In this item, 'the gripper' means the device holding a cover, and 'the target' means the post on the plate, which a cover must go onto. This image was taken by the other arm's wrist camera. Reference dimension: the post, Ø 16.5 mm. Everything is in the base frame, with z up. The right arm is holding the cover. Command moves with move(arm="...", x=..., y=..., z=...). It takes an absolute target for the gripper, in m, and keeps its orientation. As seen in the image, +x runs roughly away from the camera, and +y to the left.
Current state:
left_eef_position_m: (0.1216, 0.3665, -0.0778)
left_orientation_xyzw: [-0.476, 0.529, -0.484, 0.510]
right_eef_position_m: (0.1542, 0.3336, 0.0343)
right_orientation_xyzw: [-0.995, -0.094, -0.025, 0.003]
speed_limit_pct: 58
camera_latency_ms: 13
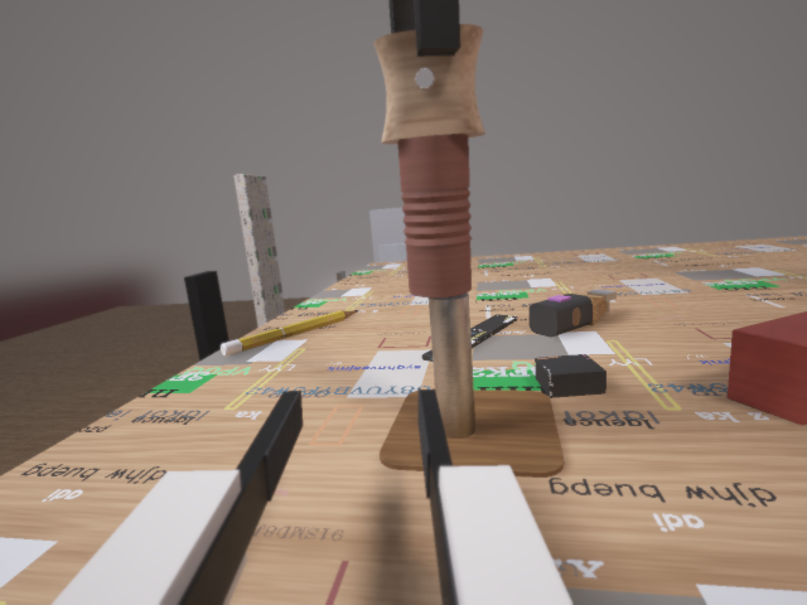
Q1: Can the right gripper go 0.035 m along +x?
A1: move(arm="right", x=0.1892, y=0.3336, z=0.0343)
